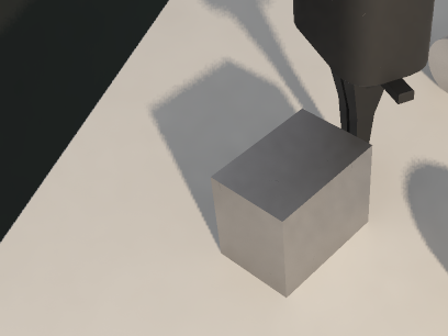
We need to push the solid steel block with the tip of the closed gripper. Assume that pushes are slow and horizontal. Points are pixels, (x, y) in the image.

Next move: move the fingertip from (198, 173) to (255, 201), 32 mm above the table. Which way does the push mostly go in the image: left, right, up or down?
right

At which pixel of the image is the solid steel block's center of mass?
(294, 200)

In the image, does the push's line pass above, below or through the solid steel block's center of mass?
Below it

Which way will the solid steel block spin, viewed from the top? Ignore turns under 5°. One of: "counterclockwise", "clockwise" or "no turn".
counterclockwise
